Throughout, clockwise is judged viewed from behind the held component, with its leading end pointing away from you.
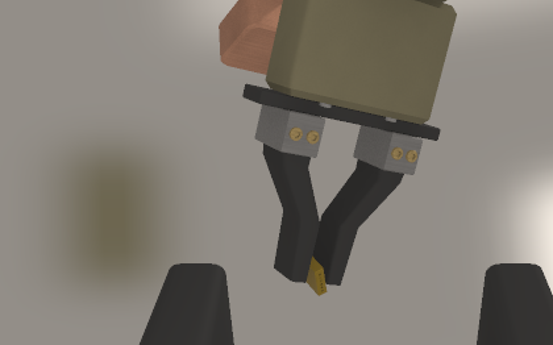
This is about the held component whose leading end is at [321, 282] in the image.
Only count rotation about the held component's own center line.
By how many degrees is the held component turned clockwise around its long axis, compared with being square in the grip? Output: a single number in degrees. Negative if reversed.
31
